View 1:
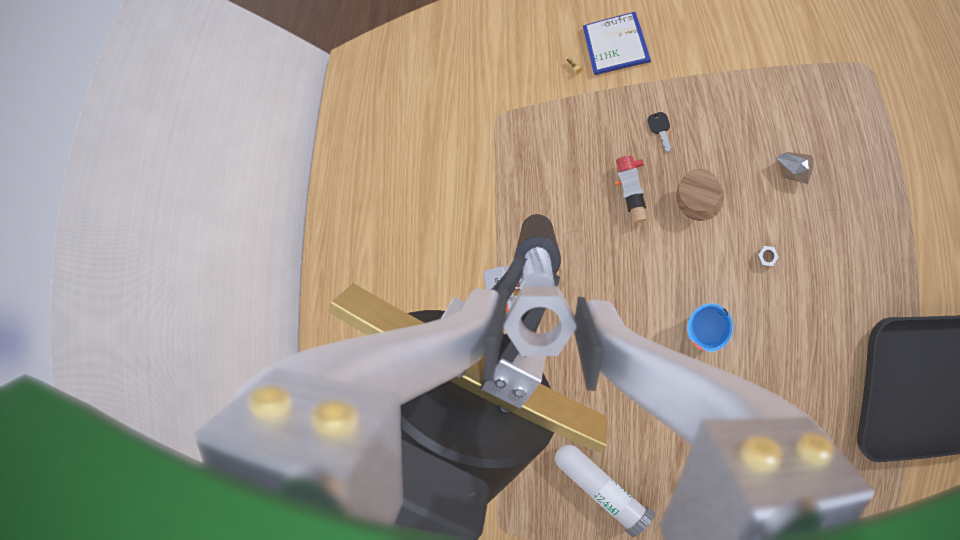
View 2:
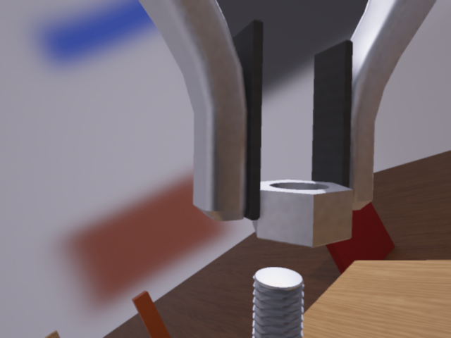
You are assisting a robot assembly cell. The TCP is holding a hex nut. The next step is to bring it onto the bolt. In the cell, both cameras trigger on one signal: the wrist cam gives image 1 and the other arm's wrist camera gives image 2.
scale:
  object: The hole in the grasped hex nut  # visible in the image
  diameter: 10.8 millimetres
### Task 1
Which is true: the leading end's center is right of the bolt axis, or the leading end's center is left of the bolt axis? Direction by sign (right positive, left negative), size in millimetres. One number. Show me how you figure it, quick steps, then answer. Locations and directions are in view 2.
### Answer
Leading end at (297, 231), bolt at (278, 276)
Gap along the axis ≈ 10.0 mm
Pushed straight on, it lands at (296, 284)
Its miss has a component of 18.2 px right
Scale that way ≈ 5.32 px/mm
Offset = 18.2 / 5.32 = 3.4 mm
=> 3.4
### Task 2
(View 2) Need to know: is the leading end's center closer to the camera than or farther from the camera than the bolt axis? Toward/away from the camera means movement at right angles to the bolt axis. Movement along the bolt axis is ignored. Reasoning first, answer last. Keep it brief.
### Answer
View 2: leading end at (297, 231), bolt at (278, 276)
View 1: leading end at (540, 314), bolt at (537, 289)
Let g be the gap along the axis, d the offset away from view 2's camera, and s the offset to the right in view 2
s ≈ 3.4 mm
In view 2 it looks 8.2 mm out along the axis: 0.92 g + 0.39 d - 0.01 s = 8.2
In view 1 it looks 6.9 mm out along the axis: 0.28 g - 0.72 d + 0.64 s = 6.9
Solving: g = 10.1 mm, d = -2.6 mm
=> Closer
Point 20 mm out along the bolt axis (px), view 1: (537, 312)
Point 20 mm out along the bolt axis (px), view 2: (280, 176)
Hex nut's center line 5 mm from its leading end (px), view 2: (298, 204)
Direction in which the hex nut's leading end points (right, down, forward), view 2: [0.00, 1.00, 0.07]
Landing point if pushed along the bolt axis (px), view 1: (540, 303)
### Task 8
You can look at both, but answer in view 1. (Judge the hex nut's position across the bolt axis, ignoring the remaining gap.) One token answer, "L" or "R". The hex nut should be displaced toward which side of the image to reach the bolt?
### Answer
L
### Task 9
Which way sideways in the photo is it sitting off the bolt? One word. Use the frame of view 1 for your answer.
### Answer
right
